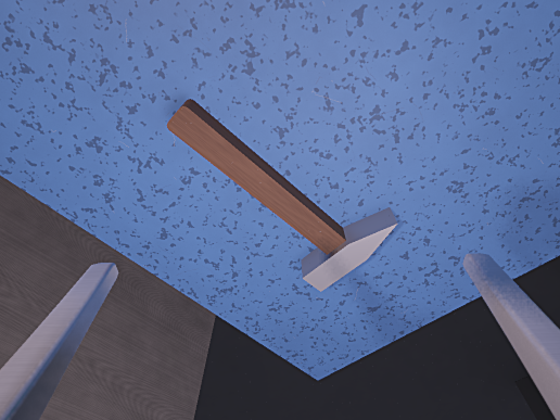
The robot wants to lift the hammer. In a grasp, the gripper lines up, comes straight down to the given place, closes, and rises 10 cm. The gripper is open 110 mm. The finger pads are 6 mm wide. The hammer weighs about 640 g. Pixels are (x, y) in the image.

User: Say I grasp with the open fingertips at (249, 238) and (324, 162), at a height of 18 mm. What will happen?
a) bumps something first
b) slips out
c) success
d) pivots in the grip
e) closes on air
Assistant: d
